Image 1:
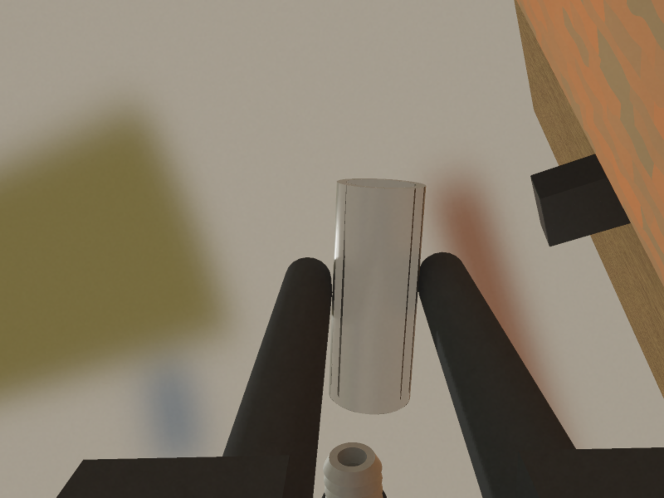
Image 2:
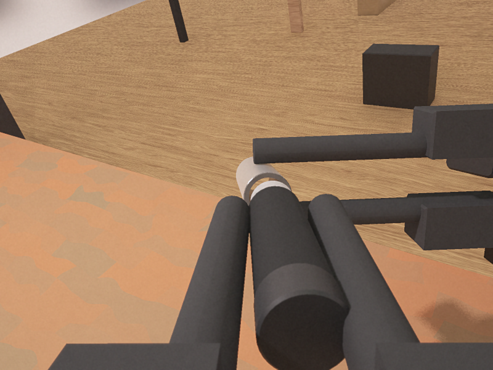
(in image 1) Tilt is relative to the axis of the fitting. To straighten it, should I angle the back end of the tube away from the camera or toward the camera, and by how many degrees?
Toward the camera, 4 degrees
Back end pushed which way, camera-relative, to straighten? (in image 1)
Toward the camera.
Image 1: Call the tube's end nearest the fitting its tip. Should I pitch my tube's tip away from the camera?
Yes.
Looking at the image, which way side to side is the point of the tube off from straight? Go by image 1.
Left
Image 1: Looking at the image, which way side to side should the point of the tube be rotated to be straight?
Right
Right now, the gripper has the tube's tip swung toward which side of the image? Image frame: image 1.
Left
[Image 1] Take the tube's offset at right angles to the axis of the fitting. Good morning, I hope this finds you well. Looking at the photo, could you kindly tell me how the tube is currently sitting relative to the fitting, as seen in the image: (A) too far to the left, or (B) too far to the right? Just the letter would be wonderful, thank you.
B
